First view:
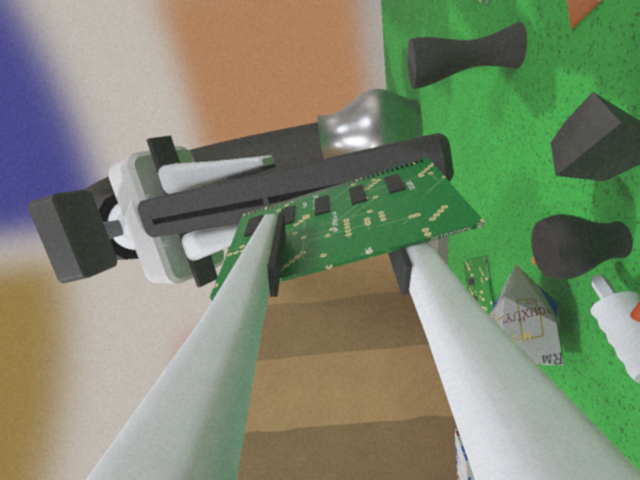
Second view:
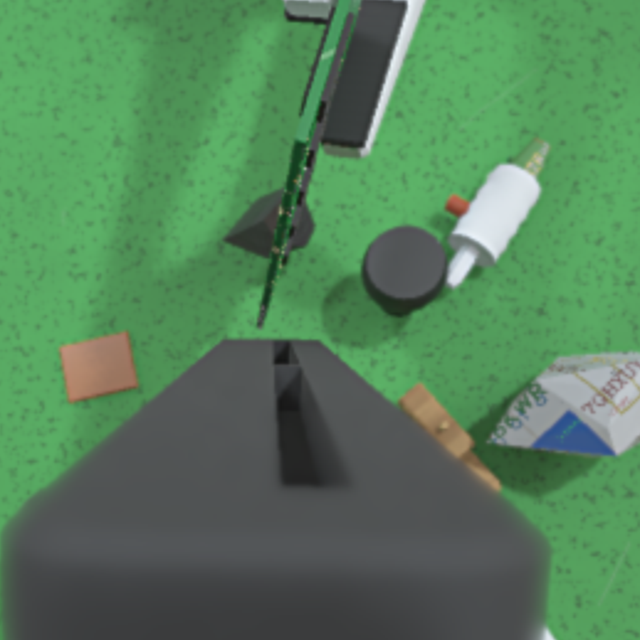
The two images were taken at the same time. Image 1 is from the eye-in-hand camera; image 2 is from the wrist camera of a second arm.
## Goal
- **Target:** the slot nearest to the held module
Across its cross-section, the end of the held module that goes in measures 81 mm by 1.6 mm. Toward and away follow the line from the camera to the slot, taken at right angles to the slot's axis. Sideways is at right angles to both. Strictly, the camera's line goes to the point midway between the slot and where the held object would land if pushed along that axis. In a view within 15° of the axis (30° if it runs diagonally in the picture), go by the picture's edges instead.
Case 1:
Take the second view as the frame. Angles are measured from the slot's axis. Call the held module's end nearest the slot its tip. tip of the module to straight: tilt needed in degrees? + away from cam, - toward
+22°
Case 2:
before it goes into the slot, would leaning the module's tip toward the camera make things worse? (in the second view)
yes
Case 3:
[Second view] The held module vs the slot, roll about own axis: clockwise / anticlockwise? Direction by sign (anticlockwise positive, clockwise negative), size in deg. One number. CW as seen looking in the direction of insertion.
2
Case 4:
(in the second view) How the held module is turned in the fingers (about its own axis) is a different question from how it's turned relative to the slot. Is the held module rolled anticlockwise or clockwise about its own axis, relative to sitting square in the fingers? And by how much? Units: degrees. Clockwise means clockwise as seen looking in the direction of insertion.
17° anticlockwise
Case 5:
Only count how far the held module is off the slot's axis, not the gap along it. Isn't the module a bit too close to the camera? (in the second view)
No
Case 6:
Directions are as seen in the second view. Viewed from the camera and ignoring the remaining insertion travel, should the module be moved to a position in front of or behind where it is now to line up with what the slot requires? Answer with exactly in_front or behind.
in_front
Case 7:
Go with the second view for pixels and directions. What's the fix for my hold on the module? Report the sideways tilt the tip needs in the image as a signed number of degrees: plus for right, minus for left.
15°
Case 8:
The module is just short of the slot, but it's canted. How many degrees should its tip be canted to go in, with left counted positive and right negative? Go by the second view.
-15°
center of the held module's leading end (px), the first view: [332, 188]
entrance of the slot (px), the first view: [342, 187]
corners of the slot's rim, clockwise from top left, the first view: [267, 197], [433, 165], [435, 174], [269, 204]
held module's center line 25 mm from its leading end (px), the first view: [335, 212]
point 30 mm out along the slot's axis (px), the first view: [315, 200]
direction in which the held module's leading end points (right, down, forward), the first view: [-0.01, -0.48, 0.88]
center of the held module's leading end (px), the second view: [274, 257]
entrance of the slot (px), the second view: [283, 349]
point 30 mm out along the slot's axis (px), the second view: [287, 176]
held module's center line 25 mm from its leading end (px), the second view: [313, 134]
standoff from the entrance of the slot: 16.3 mm
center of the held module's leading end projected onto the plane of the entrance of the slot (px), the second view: [272, 348]
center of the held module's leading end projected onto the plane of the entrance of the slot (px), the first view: [346, 181]
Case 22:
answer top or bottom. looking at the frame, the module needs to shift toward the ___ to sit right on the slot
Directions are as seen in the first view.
bottom
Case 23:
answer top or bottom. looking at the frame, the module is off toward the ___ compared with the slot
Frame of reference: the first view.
top
